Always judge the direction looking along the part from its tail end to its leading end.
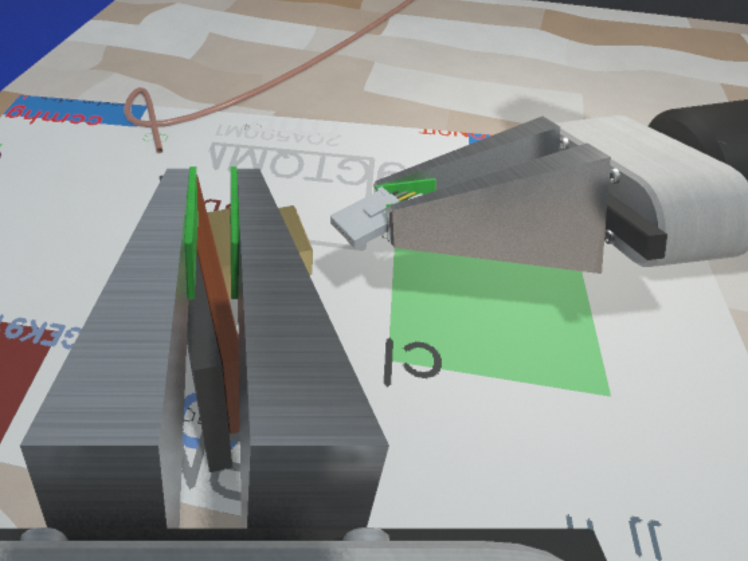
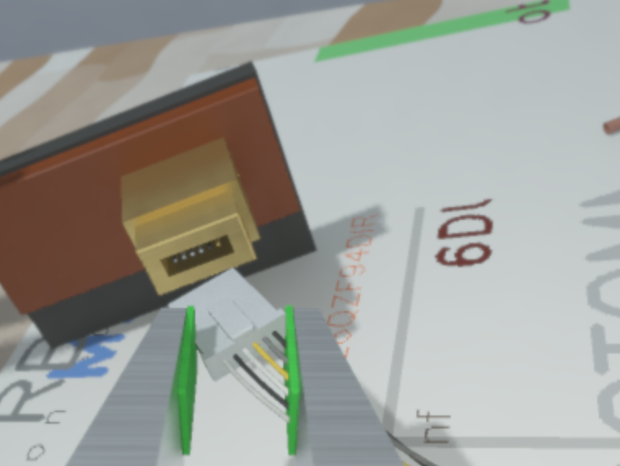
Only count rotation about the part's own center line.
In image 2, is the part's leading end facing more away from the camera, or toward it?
away

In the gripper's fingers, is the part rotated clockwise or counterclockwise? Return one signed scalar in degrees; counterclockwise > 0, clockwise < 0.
22.4
